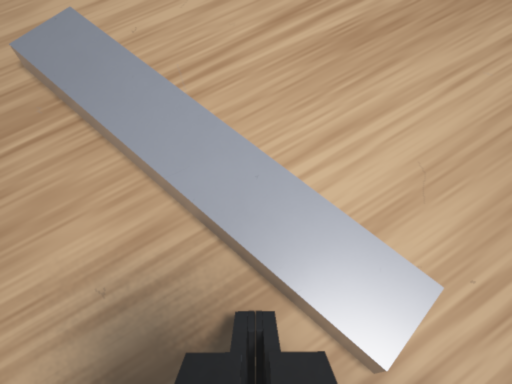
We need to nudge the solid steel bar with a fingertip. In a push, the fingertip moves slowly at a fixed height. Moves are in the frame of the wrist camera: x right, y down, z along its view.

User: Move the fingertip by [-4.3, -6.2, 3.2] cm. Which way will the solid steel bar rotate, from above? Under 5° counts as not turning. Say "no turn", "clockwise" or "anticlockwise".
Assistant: no turn

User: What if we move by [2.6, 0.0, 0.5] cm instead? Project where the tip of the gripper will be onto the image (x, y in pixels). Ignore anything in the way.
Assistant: [328, 335]

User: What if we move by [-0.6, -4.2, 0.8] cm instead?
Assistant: [238, 216]

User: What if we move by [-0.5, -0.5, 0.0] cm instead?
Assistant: [241, 324]
